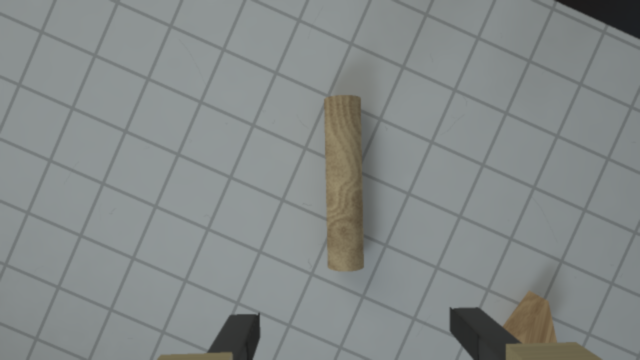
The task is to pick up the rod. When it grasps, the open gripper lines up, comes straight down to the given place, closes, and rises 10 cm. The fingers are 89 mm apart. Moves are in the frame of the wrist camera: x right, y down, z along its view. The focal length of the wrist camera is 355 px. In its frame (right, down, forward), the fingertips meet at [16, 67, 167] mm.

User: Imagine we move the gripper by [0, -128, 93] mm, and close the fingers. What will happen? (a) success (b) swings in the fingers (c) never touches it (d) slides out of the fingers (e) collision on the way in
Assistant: a
